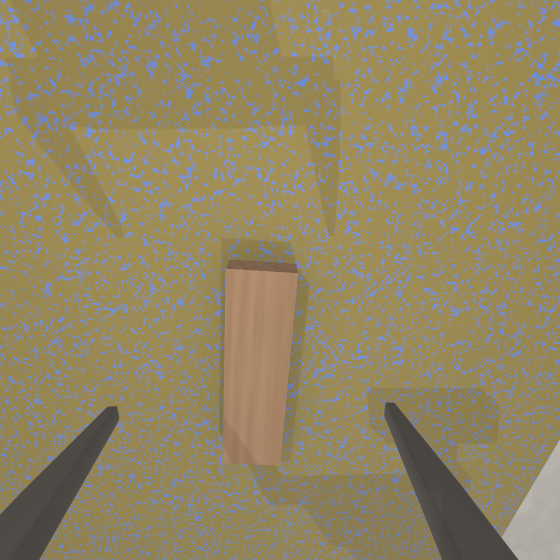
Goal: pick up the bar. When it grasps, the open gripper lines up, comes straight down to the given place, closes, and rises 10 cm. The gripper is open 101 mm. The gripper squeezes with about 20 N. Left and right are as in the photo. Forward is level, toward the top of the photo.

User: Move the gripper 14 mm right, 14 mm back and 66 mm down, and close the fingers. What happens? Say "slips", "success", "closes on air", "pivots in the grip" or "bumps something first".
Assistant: success

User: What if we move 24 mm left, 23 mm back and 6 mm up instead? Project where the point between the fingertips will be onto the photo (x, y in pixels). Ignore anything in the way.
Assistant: (191, 469)

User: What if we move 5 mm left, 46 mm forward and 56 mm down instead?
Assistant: (247, 253)

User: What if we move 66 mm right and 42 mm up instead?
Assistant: (489, 519)

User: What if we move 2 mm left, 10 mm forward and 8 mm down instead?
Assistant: (246, 375)

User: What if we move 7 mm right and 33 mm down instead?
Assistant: (271, 360)

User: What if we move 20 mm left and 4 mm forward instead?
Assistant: (197, 401)

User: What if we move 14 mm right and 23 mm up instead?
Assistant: (293, 460)

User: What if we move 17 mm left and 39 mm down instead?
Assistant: (222, 355)
